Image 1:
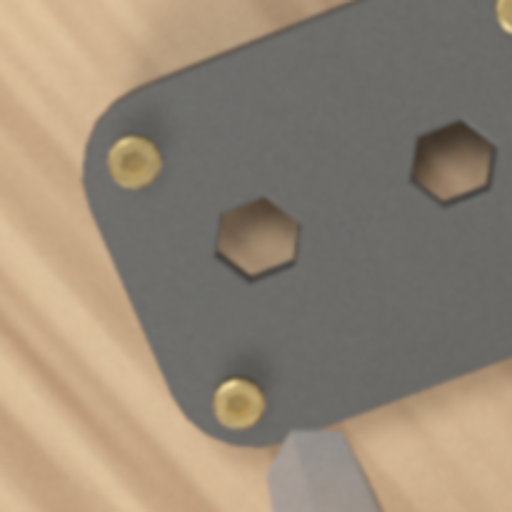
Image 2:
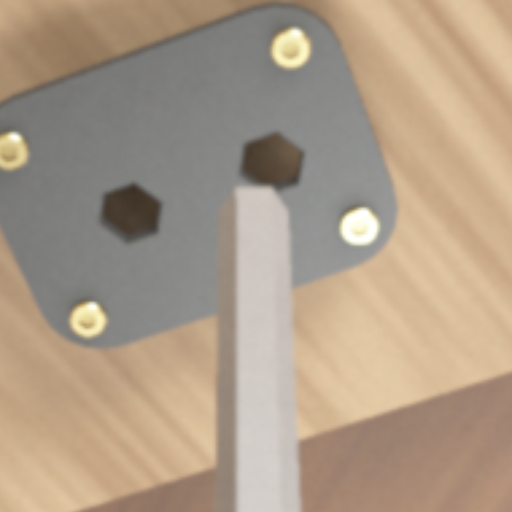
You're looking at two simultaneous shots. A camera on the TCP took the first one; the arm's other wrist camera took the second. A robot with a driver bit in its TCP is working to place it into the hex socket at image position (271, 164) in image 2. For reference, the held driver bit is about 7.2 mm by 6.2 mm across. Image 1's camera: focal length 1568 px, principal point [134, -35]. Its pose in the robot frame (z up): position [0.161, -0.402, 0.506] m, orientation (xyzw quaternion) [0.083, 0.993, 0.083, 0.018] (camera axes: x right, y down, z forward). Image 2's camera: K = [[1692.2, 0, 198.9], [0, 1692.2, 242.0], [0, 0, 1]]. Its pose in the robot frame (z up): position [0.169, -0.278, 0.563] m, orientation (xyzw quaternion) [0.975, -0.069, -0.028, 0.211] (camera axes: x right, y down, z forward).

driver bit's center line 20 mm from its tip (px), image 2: [255, 338]
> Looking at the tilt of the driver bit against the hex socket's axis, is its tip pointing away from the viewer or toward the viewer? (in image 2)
toward
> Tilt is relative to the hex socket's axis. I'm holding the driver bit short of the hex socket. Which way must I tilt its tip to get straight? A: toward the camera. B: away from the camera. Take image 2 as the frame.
B
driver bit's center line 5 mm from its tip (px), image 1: [322, 493]
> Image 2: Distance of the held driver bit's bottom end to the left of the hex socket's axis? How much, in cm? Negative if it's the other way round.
0.21
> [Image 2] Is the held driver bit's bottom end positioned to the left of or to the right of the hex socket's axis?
left
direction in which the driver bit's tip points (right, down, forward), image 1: [0.04, 0.08, 1.00]
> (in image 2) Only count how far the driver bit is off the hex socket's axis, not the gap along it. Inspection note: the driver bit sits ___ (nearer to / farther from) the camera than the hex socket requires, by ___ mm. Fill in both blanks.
Nearer to, 6.9 mm
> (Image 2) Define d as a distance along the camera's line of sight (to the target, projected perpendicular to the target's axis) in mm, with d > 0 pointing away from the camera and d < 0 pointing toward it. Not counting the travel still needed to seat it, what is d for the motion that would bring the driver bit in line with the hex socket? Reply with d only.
6.9
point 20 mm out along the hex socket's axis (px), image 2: [273, 232]
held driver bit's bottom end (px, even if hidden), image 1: [316, 475]
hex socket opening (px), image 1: [259, 241]
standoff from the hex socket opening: 2.94 cm
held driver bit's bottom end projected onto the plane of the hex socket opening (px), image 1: [285, 314]
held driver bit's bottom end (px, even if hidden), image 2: [253, 208]
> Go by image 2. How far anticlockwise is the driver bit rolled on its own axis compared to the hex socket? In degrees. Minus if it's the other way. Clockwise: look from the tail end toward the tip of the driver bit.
-22
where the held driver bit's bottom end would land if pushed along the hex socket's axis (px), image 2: [252, 110]
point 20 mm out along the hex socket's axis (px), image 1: [273, 331]
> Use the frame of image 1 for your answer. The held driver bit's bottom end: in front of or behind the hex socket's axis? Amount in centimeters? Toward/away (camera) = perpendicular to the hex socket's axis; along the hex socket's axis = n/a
0.71 cm behind
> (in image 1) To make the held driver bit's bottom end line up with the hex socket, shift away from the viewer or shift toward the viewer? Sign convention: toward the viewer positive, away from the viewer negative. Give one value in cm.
0.71
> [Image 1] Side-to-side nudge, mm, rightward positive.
-1.2 mm
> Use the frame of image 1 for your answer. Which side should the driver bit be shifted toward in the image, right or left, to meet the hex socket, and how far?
Left, 1.2 mm
